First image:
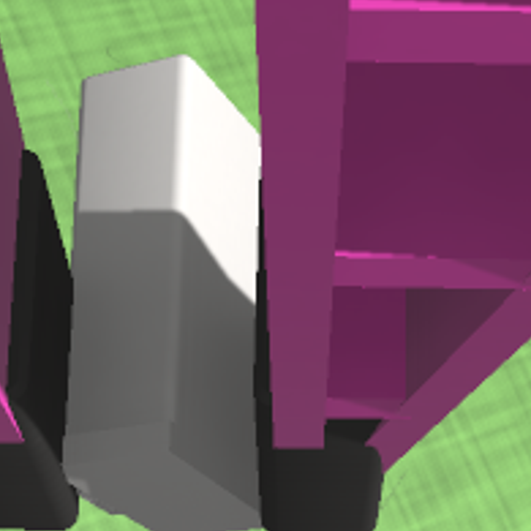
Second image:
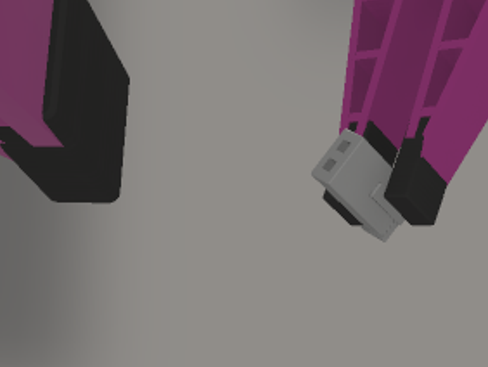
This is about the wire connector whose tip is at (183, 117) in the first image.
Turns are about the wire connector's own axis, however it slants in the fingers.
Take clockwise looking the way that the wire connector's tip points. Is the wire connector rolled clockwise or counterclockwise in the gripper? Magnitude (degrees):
24° counterclockwise
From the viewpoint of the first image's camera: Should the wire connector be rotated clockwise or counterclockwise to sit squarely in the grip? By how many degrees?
24° clockwise
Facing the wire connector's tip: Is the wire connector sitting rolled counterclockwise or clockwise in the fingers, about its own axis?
clockwise
